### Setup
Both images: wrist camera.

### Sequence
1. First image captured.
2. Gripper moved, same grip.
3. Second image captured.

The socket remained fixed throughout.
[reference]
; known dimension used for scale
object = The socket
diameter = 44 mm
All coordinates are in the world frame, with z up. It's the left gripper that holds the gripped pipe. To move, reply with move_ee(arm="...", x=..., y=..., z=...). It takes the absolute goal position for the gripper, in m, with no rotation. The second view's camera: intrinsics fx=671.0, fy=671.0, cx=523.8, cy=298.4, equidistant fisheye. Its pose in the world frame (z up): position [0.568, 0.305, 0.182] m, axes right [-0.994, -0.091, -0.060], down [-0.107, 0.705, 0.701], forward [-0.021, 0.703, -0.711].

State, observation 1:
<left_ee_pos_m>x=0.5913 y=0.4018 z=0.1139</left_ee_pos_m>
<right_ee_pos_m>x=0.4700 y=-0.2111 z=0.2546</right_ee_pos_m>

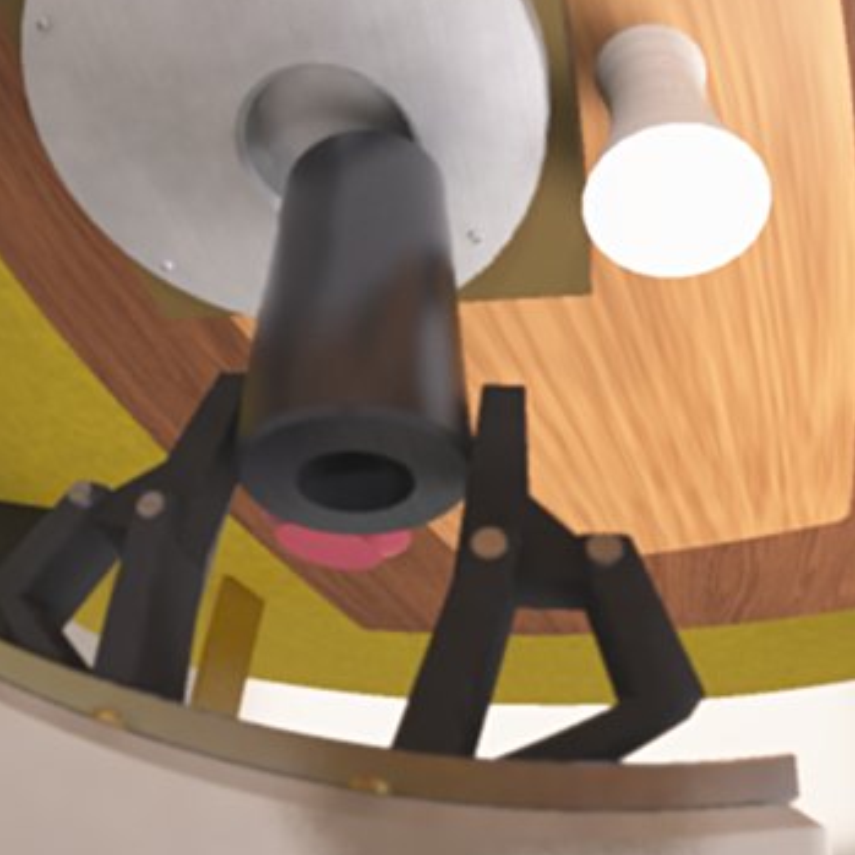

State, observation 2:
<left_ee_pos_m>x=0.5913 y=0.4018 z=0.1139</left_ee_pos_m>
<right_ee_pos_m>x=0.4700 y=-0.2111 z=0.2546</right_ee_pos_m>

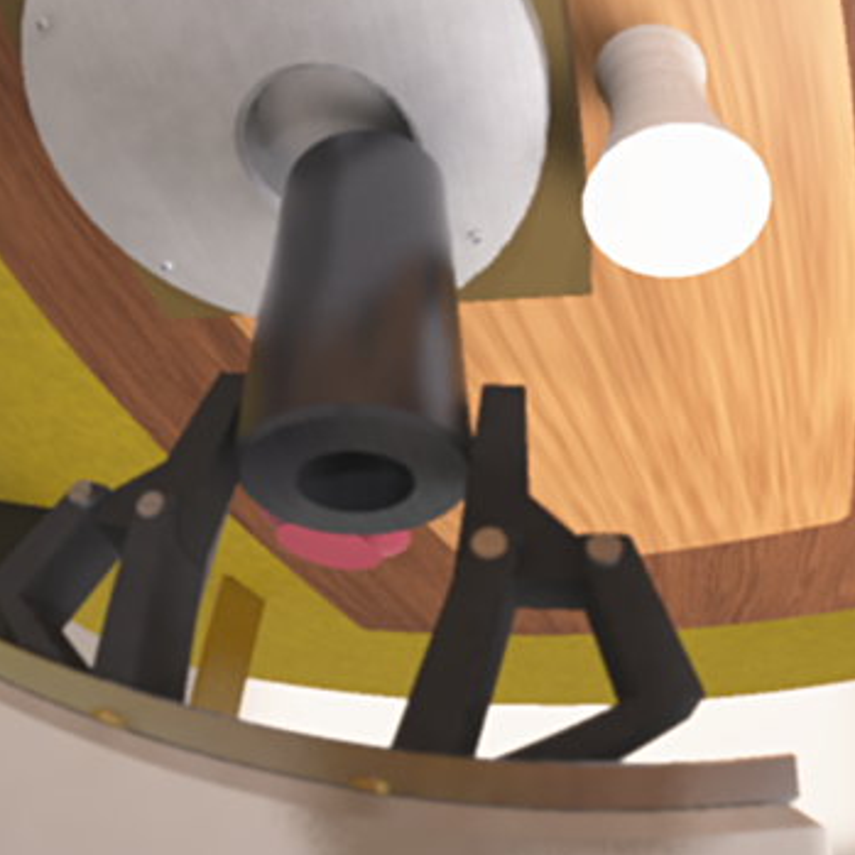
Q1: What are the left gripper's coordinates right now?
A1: x=0.5913 y=0.4018 z=0.1139

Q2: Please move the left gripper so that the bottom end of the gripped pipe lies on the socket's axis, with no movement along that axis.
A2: move_ee(arm="left", x=0.6021, y=0.3926, z=0.1139)
